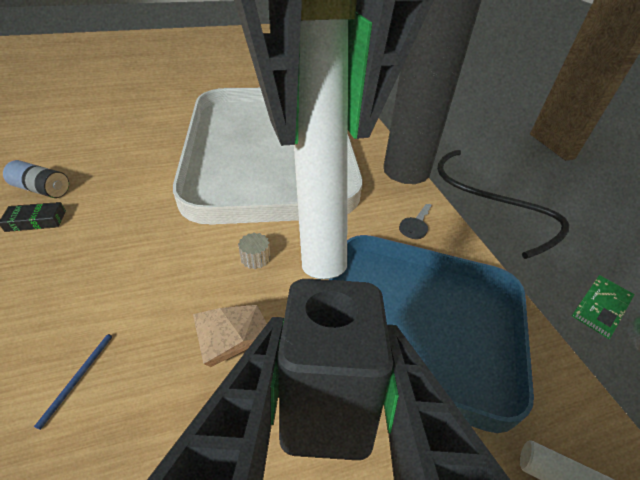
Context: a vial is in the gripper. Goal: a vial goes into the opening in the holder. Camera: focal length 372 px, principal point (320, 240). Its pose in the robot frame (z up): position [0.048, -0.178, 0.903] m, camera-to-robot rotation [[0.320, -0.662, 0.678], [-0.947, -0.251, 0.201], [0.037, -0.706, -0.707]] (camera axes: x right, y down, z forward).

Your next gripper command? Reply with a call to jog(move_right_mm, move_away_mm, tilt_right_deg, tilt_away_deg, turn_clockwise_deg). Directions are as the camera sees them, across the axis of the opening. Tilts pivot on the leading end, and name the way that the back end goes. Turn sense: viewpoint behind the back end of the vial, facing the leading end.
jog(3.6, -20.1, 5, -2, 0)
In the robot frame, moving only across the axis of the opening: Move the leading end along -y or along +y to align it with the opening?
-y
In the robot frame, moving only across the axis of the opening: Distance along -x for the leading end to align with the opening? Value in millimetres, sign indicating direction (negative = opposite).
18.2
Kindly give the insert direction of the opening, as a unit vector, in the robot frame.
[-0.21, -0.05, -0.98]
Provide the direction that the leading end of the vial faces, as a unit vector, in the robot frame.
[-0.22, -0.15, -0.96]
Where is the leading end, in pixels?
(324, 267)
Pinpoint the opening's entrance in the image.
(331, 308)
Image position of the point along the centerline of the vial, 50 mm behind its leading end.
(320, 130)
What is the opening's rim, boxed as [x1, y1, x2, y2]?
[305, 291, 357, 327]
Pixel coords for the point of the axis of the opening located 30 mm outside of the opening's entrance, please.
(338, 229)
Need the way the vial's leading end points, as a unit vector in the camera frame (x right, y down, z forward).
[0.03, 0.87, 0.50]
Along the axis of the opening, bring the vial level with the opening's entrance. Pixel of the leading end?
(324, 270)
